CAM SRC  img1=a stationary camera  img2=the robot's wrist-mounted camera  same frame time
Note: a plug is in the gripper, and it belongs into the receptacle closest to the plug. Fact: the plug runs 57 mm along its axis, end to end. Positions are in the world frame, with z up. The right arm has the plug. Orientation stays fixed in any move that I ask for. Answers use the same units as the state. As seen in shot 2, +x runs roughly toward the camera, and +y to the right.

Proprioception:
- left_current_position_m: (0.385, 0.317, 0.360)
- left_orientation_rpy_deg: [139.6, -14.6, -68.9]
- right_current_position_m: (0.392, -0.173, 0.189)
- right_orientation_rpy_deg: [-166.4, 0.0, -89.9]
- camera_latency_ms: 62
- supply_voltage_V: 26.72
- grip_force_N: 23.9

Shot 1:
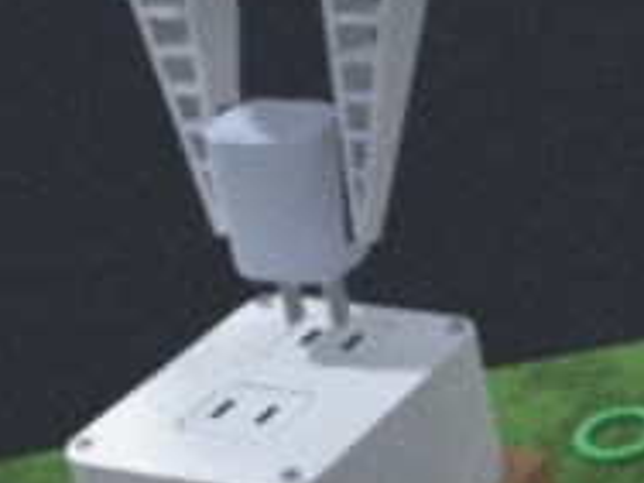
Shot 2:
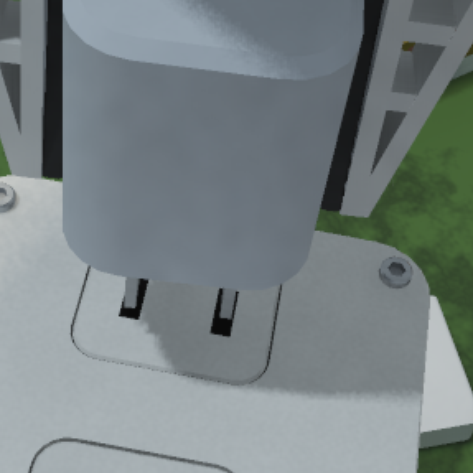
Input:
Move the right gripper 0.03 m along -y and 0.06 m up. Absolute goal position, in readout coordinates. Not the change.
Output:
(0.392, -0.203, 0.249)
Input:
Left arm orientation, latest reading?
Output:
[139.6, -14.6, -68.9]
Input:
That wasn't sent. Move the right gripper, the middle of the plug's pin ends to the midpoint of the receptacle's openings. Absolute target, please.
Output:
(0.389, -0.173, 0.183)
